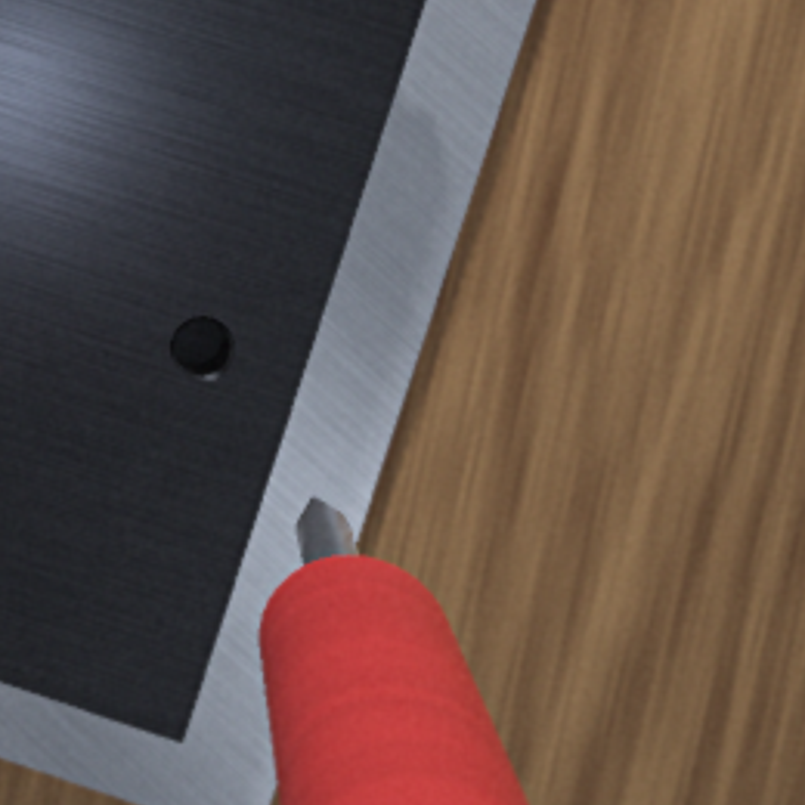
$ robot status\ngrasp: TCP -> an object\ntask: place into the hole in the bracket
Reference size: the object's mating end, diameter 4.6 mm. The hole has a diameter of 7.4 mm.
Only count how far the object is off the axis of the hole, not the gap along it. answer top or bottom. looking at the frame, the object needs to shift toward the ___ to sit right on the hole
top
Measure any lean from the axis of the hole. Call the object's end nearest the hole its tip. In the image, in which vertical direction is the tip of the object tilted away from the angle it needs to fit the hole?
Up
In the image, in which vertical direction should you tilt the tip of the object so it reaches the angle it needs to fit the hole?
Down
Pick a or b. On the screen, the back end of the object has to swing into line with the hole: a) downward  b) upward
b
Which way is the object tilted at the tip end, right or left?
Right
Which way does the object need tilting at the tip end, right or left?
Left
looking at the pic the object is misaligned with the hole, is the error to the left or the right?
to the right
